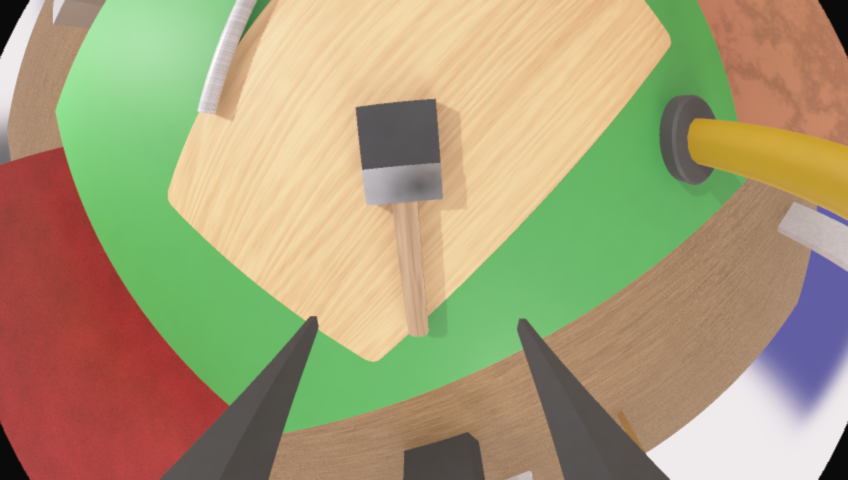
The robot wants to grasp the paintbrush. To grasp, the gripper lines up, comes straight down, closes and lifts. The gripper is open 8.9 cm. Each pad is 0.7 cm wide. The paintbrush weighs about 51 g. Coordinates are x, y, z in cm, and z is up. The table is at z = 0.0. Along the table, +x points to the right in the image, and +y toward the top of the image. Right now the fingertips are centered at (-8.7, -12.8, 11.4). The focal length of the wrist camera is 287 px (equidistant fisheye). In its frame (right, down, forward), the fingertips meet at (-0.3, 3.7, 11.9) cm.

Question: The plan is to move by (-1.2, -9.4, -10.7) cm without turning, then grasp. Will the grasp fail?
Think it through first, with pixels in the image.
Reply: Open fingertips: (358, 332) and (455, 334)
Their height above the table: 0.7 cm
Way in: clear.
The fingers overlap it by 0.5 cm from their tips.
They only catch its edge, so the first finger pushes it aside.
Answer: Yes.

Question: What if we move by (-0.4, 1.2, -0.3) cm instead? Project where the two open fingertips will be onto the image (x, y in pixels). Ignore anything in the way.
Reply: (306, 293) and (511, 296)

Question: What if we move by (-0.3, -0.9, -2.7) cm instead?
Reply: (330, 304) and (496, 306)

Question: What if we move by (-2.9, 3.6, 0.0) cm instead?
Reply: (244, 245) and (459, 249)

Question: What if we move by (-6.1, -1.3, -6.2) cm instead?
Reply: (268, 277) and (393, 282)
